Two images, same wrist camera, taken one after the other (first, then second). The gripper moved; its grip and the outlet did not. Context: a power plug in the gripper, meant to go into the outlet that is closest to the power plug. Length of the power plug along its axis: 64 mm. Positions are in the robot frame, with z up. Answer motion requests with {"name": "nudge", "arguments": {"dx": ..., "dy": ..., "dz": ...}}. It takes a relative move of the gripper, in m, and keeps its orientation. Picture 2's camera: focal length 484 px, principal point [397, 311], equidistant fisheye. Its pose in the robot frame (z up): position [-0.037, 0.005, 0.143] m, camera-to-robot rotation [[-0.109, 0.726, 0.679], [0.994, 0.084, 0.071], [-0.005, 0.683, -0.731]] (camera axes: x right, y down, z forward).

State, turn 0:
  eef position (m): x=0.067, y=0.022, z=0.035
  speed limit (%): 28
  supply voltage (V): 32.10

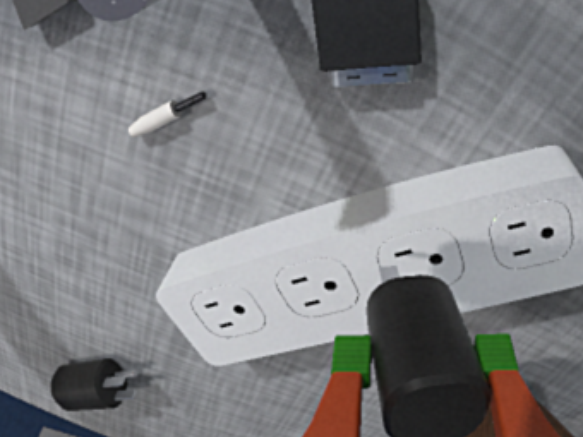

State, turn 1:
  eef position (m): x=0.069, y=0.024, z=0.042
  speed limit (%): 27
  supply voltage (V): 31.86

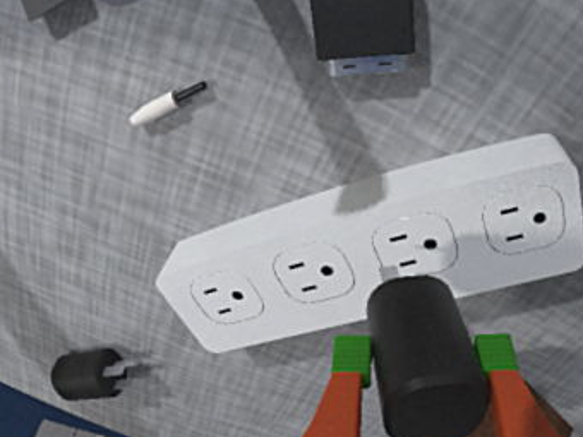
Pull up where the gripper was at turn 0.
x=0.067, y=0.022, z=0.035

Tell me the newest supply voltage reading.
31.86 V

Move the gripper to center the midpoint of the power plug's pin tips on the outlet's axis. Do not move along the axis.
{"name": "nudge", "arguments": {"dx": -0.003, "dy": 0.005, "dz": 0.000}}
